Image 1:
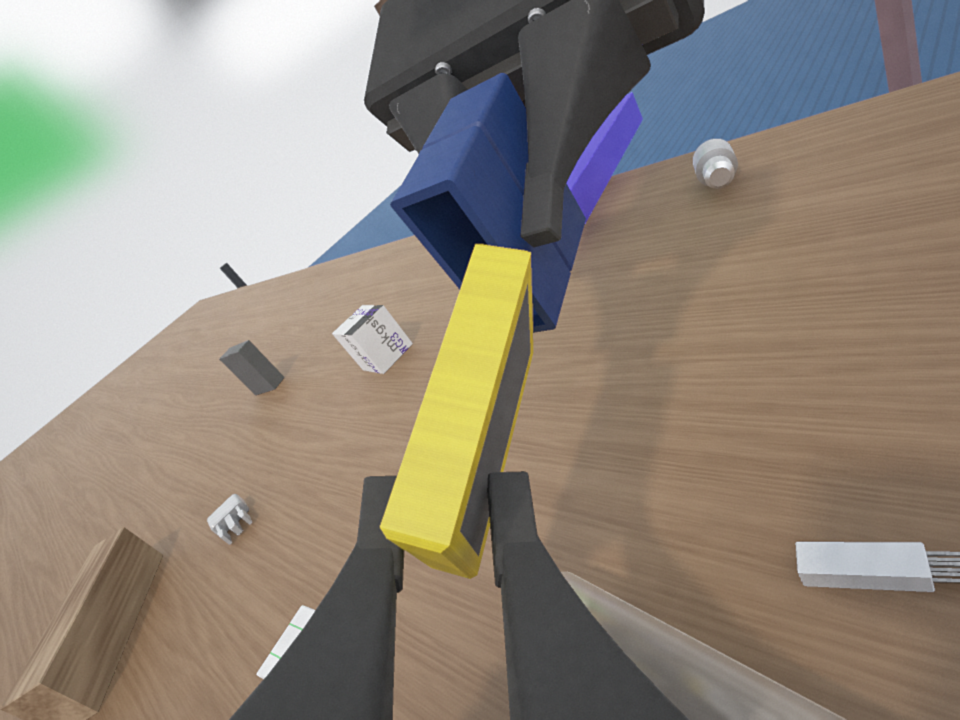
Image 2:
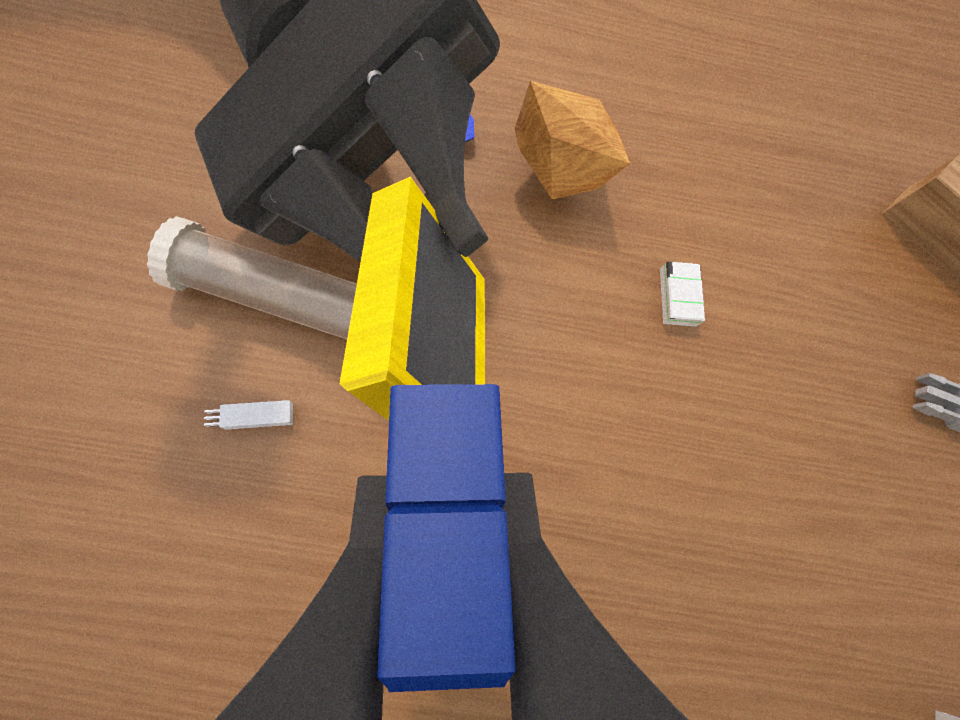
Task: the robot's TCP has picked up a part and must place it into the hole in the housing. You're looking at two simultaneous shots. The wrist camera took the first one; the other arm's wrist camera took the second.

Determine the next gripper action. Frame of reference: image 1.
Swing the part's rear end 3 degrees to the left and 6 degrees nearer to the camera, pivoting on its leading end. Roll it 30 degrees anticlockwise, as seen from its rear end. Move the part 10.5 mm to the left and 1.5 mm nearer to the camera. Then push it straight in.
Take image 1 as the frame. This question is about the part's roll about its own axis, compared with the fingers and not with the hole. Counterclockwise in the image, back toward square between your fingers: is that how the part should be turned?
No
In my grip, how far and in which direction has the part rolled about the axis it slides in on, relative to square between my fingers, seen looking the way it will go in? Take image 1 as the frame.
9° counterclockwise
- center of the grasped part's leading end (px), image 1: (509, 301)
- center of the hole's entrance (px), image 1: (478, 270)
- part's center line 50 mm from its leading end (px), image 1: (457, 484)
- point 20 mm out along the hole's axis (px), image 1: (455, 328)
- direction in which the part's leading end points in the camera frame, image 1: [0.26, -0.87, 0.42]
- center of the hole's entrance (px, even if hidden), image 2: (445, 434)
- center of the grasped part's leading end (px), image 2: (420, 427)
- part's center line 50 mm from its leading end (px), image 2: (431, 276)
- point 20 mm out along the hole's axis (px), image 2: (445, 356)
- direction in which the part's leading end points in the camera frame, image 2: [0.00, 0.83, -0.56]
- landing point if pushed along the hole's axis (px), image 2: (419, 446)
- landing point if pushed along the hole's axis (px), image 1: (514, 288)
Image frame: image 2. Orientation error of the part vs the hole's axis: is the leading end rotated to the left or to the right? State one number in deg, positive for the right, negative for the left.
-3
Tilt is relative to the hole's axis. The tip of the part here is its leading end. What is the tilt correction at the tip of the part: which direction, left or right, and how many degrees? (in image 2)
Right, 3°
